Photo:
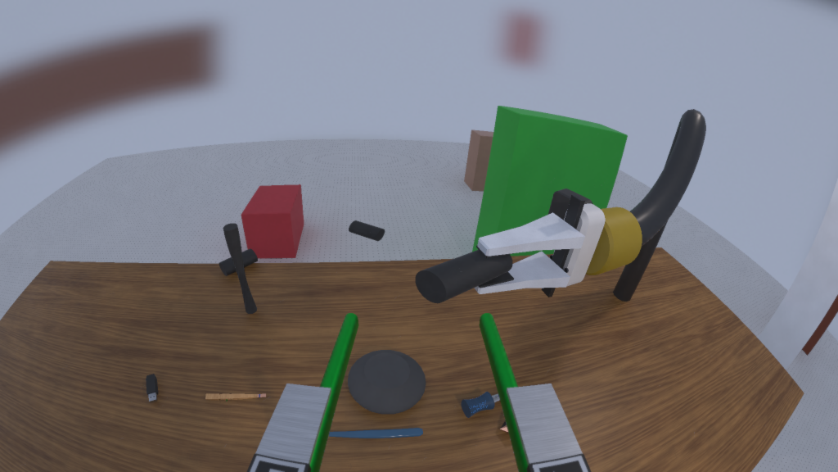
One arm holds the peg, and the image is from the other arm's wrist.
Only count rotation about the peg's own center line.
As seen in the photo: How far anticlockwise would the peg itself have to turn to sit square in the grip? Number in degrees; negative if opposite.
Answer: -25
